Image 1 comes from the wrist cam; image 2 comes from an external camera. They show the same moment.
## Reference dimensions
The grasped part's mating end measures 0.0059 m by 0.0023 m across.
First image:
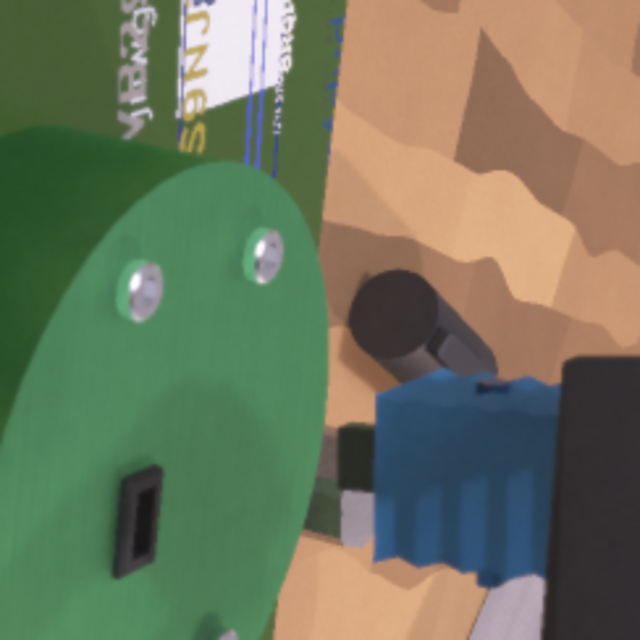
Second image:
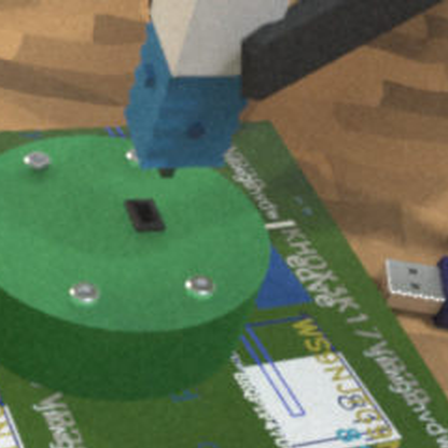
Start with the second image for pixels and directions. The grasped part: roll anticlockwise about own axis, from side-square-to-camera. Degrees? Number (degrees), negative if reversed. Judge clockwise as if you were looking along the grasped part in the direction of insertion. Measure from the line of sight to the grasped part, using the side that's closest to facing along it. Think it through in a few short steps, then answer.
Across its tip, its midline runs from x=156, y=167 to x=169, y=167
Square to the camera, that would run from x=156, y=165 to x=169, y=169
So it's rolled about 25° anticlockwise
Answer: 25
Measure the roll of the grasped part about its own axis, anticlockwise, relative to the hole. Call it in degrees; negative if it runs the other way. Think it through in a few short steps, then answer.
Across its tip, its midline runs from x=156, y=167 to x=169, y=167
Matched to the hole, that would run from x=156, y=167 to x=168, y=167
So it's rolled about 2° clockwise
Answer: -2
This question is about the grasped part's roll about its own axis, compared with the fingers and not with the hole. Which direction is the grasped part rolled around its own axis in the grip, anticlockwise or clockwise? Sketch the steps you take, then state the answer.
Across its tip, its midline runs from x=156, y=167 to x=169, y=167
Square in the fingers, that would run from x=158, y=169 to x=167, y=165
So it's rolled about 26° clockwise
Answer: Clockwise
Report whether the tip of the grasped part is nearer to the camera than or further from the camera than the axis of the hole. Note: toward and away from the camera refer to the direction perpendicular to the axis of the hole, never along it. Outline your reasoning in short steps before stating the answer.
The second image: tip at x=162, y=167, hole at x=145, y=212
The first image: tip at x=342, y=455, hole at x=144, y=523
Let g be the gap along the axis, d the offset away from the second image's camera, and s the offset to the right in the second image
s ≈ 1.1 mm
In the second image it looks 8.4 mm out along the axis: 0.82 g + 0.57 d = 8.4
In the first image it looks -10.7 mm across the axis (down is positive): 1.0 d - 0.04 s = -10.7
Solving: g = 17.7 mm, d = -10.7 mm
Answer: Nearer
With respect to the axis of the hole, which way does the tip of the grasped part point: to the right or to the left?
Left
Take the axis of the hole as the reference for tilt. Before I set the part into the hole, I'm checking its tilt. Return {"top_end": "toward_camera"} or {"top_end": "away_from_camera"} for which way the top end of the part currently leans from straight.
{"top_end": "toward_camera"}
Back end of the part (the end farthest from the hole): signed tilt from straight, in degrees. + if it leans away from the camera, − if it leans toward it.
-7°
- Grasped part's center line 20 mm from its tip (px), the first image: x=547, y=477
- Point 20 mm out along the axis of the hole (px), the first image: x=335, y=575
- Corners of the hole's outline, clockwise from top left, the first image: x=138, y=493, x=156, y=485, x=149, y=552, x=131, y=561
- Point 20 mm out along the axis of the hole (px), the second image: x=167, y=124
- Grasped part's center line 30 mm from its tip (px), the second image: x=211, y=20
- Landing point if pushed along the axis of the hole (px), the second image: x=142, y=244
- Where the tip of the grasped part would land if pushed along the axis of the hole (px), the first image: x=173, y=412
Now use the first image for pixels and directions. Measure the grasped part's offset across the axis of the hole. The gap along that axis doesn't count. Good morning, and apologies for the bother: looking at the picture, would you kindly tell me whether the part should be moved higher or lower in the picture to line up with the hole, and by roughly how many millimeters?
Lower, by 10.7 mm
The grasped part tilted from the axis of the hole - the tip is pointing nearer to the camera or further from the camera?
Further
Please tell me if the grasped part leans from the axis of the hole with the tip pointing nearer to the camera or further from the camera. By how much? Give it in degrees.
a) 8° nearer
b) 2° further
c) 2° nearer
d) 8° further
b
